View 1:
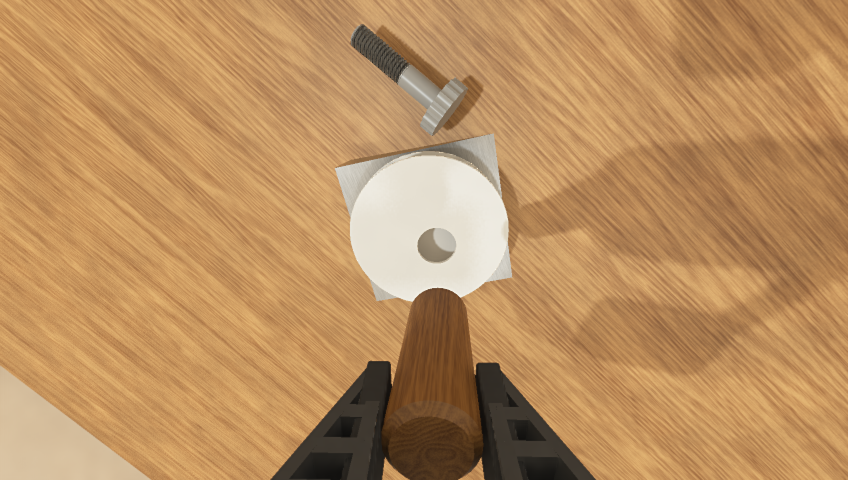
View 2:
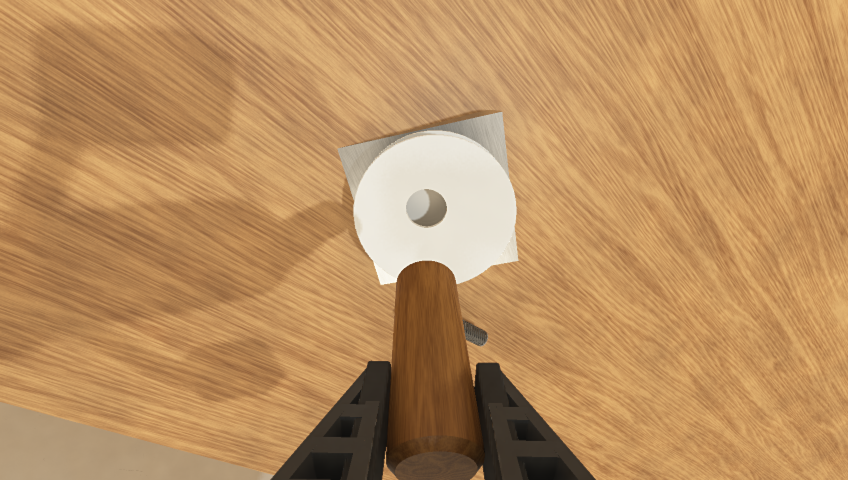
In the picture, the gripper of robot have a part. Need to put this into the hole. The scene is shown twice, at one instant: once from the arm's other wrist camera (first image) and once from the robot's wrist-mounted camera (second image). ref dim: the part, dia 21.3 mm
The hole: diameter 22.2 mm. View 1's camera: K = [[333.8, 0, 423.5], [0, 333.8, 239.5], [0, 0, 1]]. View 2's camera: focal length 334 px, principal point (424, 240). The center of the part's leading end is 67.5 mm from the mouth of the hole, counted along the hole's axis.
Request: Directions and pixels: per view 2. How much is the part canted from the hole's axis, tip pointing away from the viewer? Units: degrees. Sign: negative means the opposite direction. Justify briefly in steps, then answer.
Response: If it were straight, the part would be seen about 32° from end-on
It's seen about 40° from end-on
Its tail end leans 40 - 32 = 8° away from the viewer, so its tip points toward the viewer
Final answer: -8
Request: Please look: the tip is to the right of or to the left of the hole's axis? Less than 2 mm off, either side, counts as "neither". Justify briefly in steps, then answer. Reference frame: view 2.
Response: Tip at (425, 280), hole at (426, 209)
Gap along the axis ≈ 67.5 mm
Pushed straight in, it lands at (427, 213)
Its miss has a component of 1.2 px to the right
Scale that way ≈ 1.85 px/mm
Offset = 1.2 / 1.85 = 0.6 mm
Final answer: neither
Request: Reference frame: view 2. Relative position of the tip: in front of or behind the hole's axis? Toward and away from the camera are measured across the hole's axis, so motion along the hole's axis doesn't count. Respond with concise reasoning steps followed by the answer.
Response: View 2: tip at (425, 280), hole at (426, 209)
View 1: tip at (438, 311), hole at (436, 246)
Let g be the gap along the axis, d the offset away from view 2's camera, and s the offset to the right in view 2
s ≈ 0.7 mm
In view 2 it looks 25.7 mm out along the axis: 0.35 g + 0.94 d - 0.01 s = 25.7
In view 1 it looks 24.8 mm out along the axis: 0.4 g - 0.91 d - 0.07 s = 24.8
Solving: g = 67.3 mm, d = 2.3 mm
Final answer: Behind
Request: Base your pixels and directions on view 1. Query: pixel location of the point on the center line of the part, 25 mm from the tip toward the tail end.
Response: (436, 349)
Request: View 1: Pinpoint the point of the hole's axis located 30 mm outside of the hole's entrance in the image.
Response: (437, 271)
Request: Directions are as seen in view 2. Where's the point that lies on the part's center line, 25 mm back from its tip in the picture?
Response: (428, 335)
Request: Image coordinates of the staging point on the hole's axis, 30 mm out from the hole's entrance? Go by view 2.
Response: (425, 231)
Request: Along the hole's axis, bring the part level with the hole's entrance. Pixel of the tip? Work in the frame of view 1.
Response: (435, 241)
